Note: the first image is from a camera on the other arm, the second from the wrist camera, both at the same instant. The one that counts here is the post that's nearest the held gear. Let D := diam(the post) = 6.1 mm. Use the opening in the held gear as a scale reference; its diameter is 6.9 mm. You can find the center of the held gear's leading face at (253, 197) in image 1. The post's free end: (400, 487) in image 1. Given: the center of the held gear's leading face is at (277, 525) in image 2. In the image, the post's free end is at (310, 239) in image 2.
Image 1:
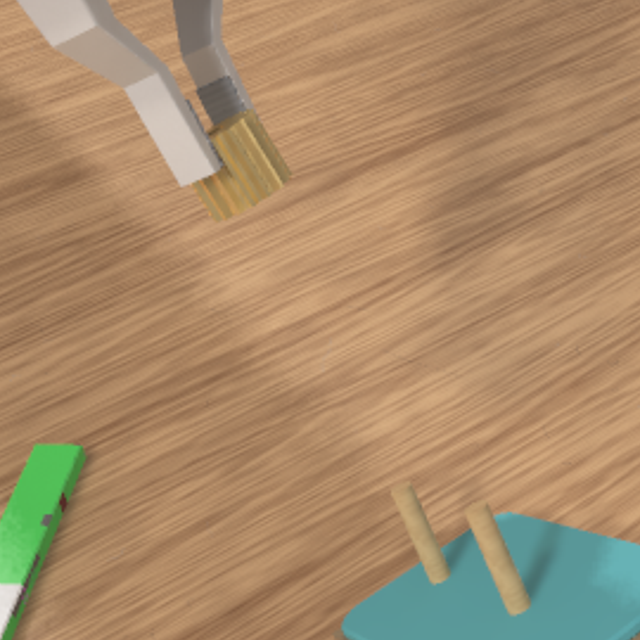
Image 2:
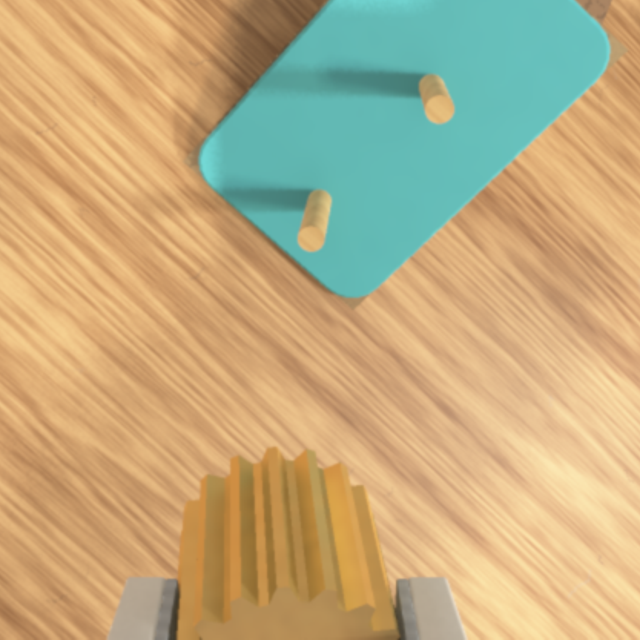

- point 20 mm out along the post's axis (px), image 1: (371, 421)
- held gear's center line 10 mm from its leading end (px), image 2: (283, 593)
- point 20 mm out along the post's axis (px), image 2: (303, 274)
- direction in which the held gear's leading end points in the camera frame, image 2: [-0.07, -0.35, 0.94]
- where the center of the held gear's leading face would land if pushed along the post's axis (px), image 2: (324, 253)
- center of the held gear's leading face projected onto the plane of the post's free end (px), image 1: (386, 495)

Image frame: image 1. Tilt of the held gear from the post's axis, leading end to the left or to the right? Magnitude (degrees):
8° right

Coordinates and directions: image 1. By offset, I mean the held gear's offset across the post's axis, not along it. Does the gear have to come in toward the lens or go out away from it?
out

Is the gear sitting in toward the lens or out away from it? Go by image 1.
in

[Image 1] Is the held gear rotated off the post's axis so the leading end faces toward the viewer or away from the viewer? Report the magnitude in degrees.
8° away

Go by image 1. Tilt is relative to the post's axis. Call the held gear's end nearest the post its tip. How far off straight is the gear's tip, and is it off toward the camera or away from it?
8°, away from the camera

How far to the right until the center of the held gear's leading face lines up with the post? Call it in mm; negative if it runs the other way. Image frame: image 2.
-3.7
